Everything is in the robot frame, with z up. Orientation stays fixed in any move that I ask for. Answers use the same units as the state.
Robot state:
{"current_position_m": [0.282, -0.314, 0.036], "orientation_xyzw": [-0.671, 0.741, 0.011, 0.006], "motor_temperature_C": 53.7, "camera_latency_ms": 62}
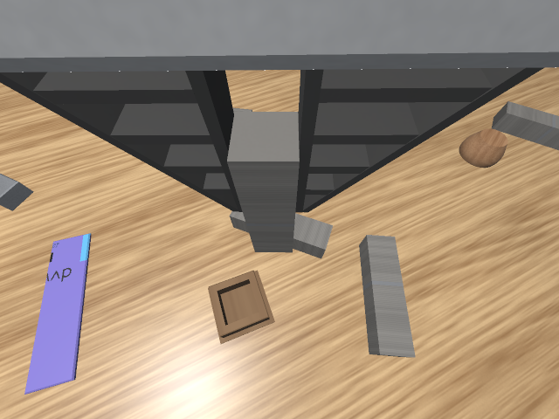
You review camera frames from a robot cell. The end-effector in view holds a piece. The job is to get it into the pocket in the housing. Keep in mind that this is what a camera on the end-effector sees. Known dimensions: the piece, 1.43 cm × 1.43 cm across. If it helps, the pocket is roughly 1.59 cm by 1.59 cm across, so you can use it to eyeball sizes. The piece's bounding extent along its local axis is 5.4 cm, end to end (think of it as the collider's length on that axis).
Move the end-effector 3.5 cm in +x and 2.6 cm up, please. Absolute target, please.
[0.317, -0.314, 0.062]
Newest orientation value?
[-0.671, 0.741, 0.011, 0.006]
